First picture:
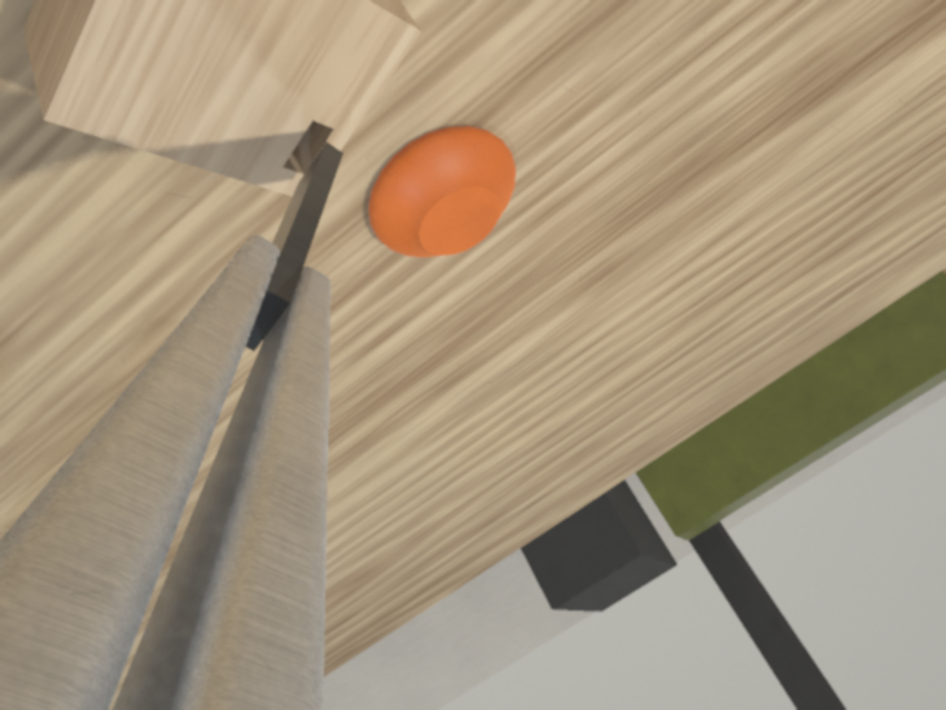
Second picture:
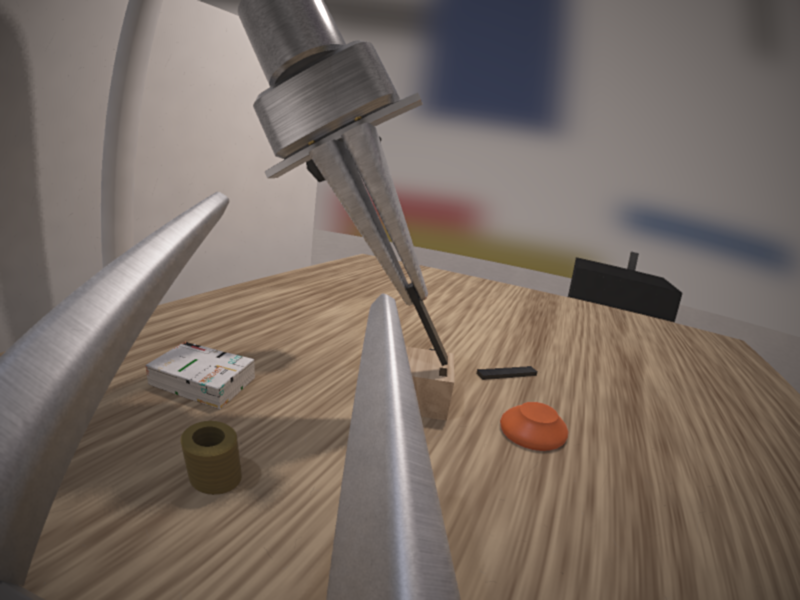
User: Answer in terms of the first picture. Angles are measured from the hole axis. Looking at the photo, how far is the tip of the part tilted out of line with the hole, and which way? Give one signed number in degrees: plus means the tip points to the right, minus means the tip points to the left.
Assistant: 19°

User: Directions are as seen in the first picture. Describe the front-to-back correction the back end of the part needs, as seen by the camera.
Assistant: Leaning away from the camera

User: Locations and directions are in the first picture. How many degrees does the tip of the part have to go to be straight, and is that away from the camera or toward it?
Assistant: 25°, toward the camera

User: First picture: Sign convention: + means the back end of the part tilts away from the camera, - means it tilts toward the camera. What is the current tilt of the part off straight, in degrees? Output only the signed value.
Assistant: -25
